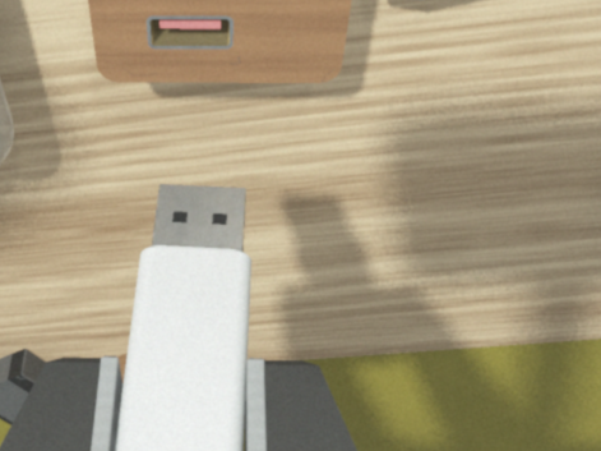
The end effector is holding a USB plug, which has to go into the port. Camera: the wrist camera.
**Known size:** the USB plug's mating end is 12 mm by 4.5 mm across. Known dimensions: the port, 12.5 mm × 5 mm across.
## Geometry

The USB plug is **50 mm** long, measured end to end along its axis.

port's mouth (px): [190, 32]
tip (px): [203, 195]
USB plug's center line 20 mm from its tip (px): [192, 319]
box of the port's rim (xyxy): [149, 18, 229, 46]
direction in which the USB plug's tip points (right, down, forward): [0.06, -0.84, 0.54]
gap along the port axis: 31 mm
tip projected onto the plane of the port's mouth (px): [205, 54]
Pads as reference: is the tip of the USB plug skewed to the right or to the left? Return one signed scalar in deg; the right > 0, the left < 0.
3
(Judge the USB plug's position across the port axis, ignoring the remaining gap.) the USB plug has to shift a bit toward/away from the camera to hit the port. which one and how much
toward, 4 mm
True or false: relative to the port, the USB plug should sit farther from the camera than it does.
False
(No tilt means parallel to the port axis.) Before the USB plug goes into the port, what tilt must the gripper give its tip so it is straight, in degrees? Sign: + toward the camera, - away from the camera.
-5°
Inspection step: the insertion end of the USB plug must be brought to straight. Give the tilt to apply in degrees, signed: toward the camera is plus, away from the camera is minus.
-5°
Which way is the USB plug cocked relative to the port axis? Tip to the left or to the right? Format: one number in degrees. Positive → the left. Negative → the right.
-3
